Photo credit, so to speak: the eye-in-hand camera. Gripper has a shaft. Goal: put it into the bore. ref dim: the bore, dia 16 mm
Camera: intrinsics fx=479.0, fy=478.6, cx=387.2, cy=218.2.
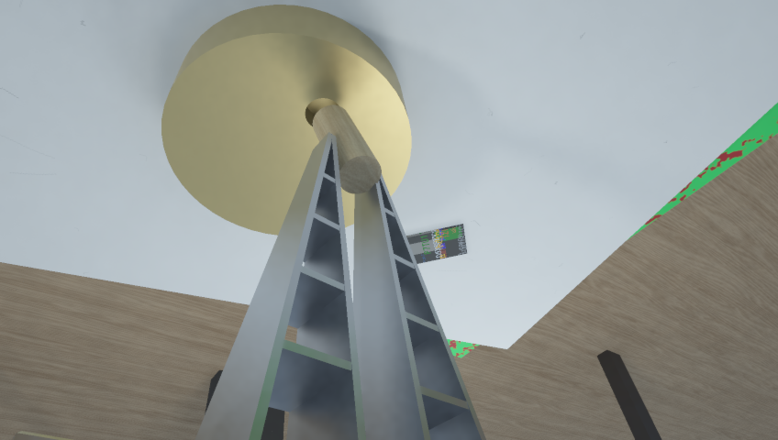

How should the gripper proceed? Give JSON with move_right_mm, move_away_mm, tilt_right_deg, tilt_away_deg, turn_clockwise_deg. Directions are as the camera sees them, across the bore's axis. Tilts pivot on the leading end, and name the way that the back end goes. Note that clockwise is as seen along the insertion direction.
{"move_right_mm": -3.2, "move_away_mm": 3.4, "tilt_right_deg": -13, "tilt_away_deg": 6, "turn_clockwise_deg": 0}
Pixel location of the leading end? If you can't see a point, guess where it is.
(331, 122)
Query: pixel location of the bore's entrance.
(323, 114)
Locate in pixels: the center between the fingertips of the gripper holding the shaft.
(345, 156)
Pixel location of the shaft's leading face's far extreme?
(332, 139)
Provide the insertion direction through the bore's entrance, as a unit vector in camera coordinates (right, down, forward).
[-0.10, -0.69, 0.71]
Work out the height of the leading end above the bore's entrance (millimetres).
11.7 mm
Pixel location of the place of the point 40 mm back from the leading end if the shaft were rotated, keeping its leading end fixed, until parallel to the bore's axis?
(333, 184)
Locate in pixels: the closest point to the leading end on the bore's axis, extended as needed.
(323, 129)
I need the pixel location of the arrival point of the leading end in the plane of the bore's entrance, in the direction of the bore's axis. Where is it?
(331, 107)
